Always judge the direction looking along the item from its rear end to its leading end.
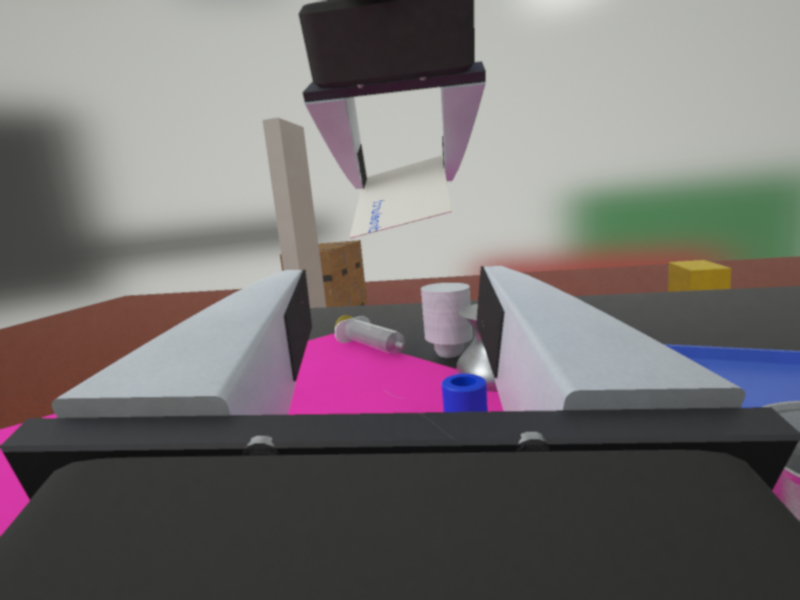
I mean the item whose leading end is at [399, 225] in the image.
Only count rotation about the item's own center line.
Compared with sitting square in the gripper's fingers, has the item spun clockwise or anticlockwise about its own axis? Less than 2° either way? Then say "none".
Clockwise

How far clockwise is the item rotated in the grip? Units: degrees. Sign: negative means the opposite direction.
10.3
